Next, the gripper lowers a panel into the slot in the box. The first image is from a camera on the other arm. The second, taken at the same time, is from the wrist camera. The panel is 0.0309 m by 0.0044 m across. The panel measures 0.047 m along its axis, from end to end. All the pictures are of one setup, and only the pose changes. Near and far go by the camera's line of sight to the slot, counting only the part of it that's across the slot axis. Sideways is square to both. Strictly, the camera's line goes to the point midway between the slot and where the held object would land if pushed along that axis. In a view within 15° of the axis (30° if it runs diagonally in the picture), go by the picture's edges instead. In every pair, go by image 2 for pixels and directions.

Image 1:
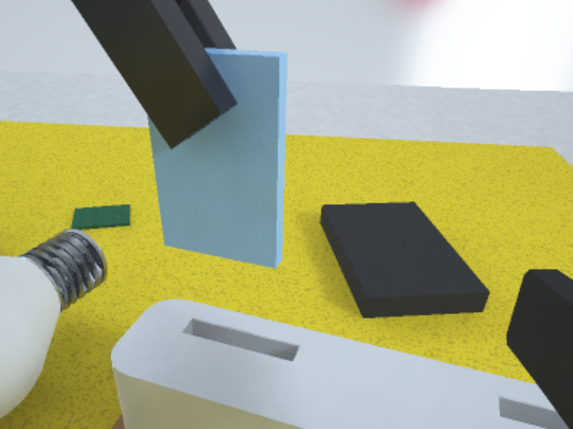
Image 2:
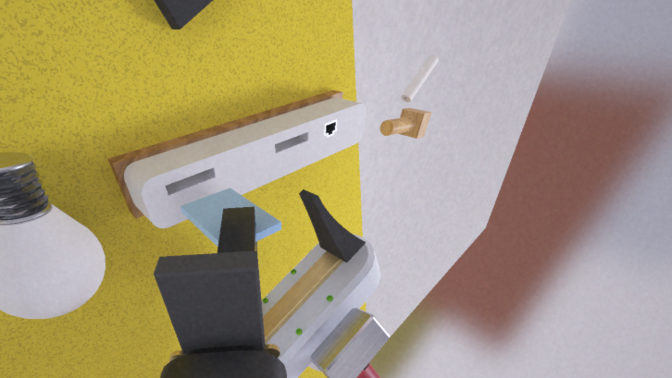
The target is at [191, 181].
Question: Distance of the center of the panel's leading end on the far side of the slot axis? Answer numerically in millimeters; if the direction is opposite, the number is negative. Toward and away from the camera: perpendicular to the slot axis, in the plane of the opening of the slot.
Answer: -3.2

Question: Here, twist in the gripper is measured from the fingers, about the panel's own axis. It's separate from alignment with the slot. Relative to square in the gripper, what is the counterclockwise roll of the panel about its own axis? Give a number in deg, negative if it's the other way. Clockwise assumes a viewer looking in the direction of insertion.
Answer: 0
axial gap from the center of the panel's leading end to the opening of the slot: 26.8 mm

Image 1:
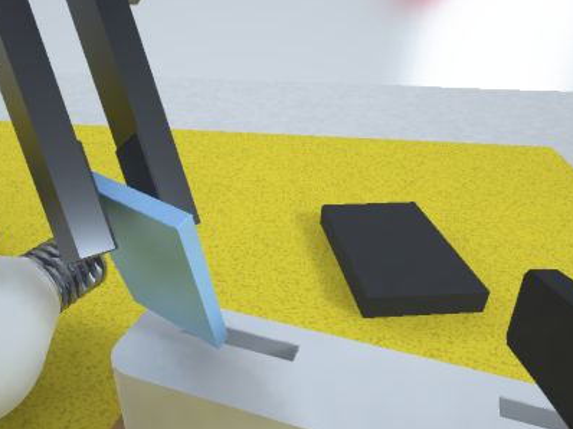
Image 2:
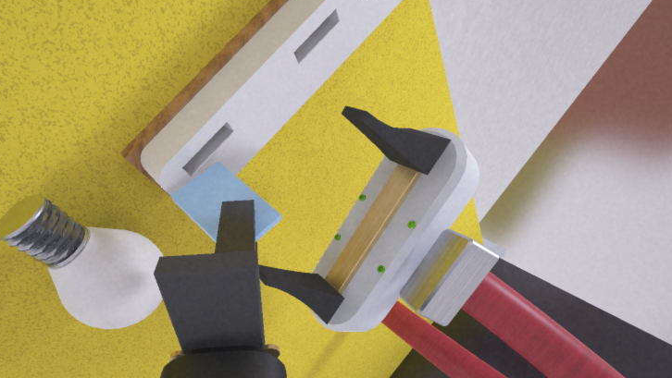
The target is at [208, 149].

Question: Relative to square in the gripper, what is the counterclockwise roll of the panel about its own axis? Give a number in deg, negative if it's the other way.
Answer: 19
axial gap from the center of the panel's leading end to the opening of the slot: 5.2 mm

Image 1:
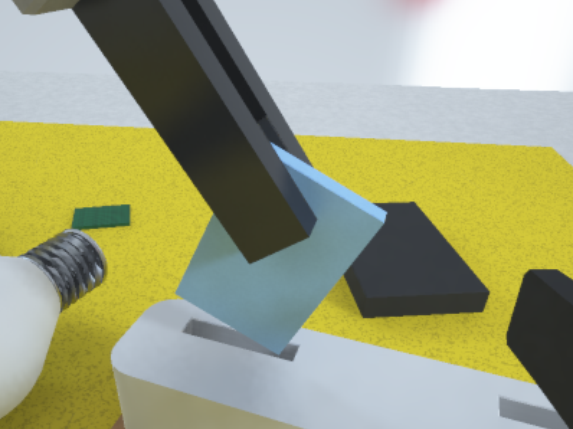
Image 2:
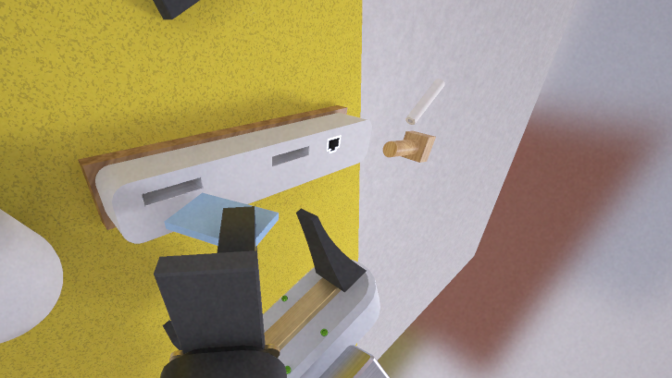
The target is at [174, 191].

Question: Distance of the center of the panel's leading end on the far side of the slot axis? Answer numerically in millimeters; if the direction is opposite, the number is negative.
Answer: 4.8

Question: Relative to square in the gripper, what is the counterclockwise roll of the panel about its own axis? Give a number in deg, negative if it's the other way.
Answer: 0
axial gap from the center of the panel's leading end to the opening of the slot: 11.3 mm

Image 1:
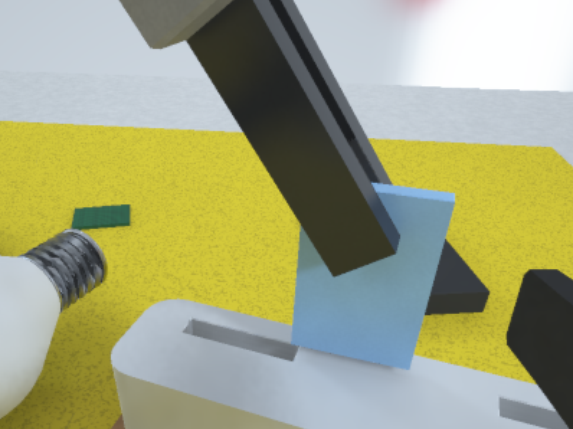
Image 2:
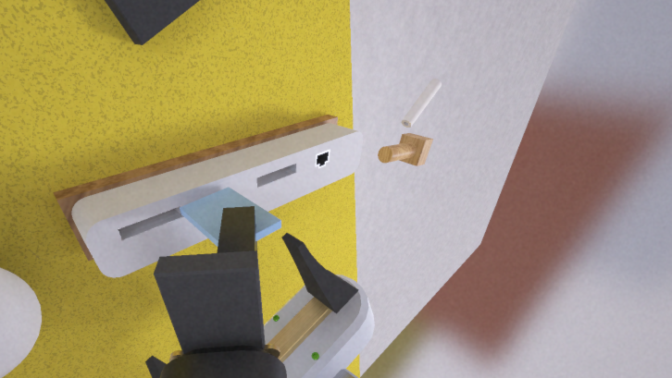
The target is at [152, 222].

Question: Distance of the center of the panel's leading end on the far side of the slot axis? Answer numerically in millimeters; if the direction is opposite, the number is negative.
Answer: 12.4

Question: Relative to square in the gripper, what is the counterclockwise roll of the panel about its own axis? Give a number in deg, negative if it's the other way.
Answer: 2
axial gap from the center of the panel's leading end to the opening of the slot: 2.4 mm

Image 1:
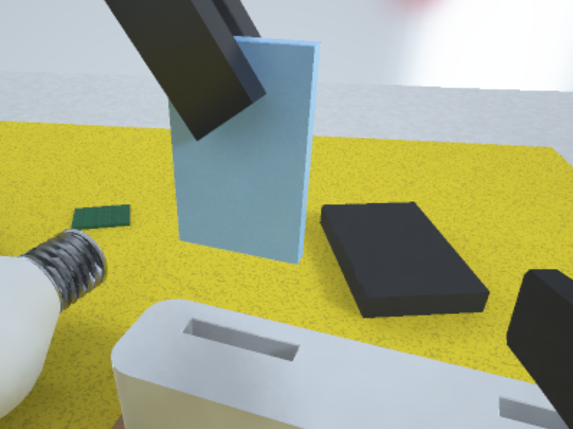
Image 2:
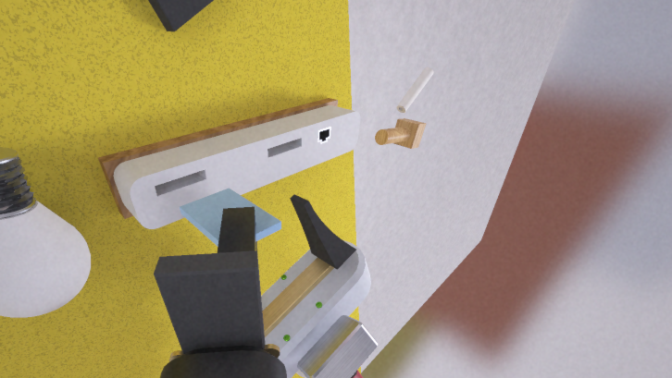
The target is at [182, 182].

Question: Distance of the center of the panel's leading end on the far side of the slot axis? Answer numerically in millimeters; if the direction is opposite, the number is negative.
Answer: 0.0

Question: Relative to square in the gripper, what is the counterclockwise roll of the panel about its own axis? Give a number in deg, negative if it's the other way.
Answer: 0
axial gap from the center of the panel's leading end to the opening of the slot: 29.4 mm

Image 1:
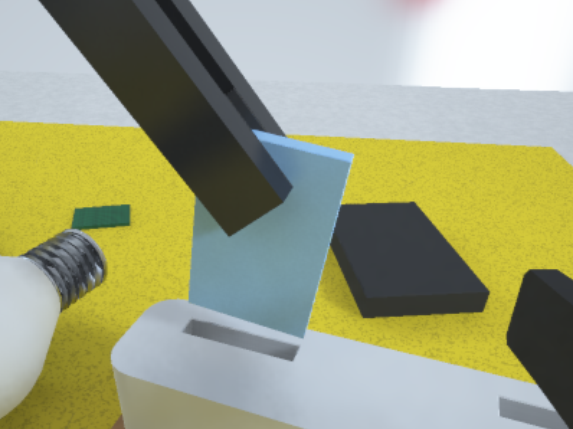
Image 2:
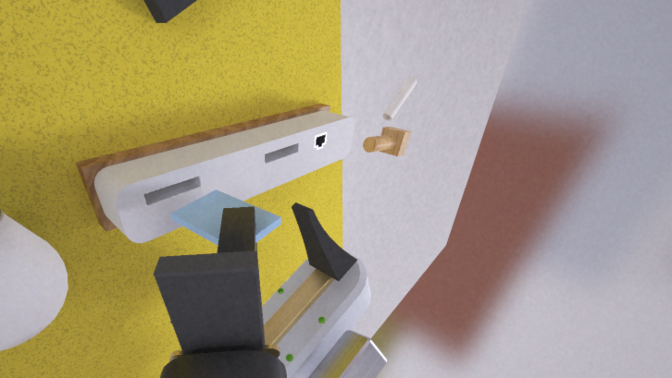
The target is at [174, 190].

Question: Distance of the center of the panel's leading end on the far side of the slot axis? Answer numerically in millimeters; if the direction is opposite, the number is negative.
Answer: 6.3

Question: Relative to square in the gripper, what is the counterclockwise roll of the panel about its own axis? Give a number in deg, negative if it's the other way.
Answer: 0
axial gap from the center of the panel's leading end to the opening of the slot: 13.0 mm
